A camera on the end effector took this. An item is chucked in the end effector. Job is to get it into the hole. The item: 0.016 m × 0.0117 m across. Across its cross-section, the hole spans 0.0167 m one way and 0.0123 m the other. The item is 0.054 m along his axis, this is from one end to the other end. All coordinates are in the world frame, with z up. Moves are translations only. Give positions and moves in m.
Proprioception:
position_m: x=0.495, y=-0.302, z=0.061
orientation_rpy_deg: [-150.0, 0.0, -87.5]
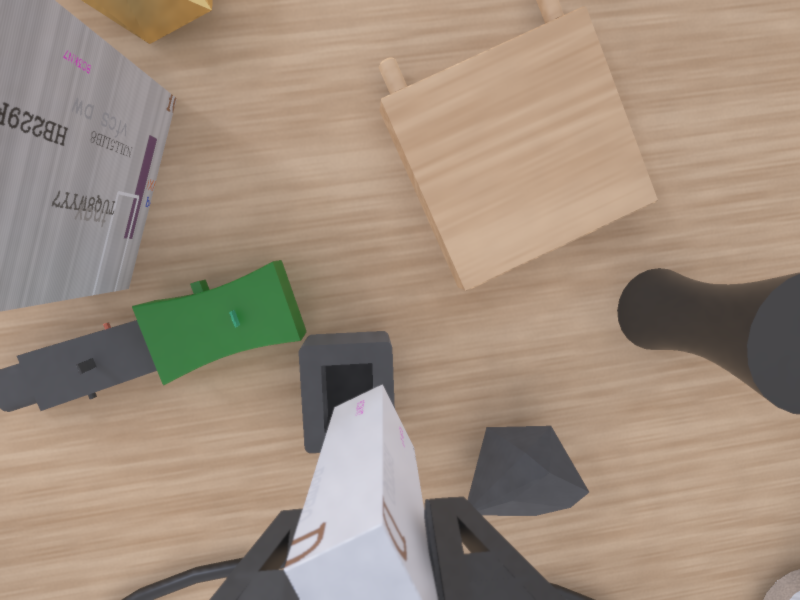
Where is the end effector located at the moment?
x=0.495, y=-0.302, z=0.061
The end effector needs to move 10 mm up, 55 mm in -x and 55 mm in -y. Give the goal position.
x=0.440, y=-0.357, z=0.071
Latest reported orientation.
[-150.0, 0.0, -87.5]
